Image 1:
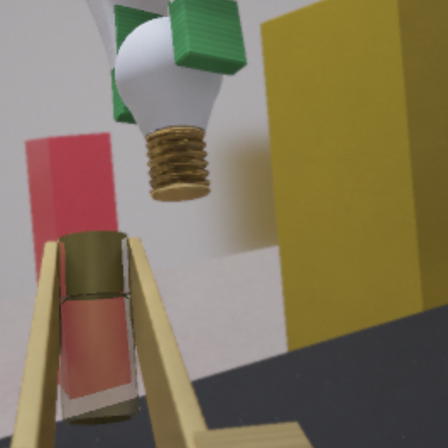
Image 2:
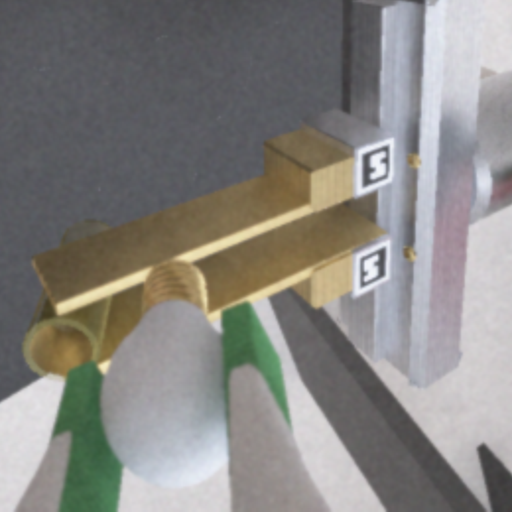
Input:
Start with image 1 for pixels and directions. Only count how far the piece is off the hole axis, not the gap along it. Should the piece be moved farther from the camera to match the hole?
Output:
Yes
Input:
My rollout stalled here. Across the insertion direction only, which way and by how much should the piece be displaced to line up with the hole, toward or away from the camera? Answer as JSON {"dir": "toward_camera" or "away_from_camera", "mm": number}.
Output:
{"dir": "away_from_camera", "mm": 26.6}
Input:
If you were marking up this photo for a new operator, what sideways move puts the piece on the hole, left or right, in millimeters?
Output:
Left, 21.9 mm
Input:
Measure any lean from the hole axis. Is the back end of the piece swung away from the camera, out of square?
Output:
No
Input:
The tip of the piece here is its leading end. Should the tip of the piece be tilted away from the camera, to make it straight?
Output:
No
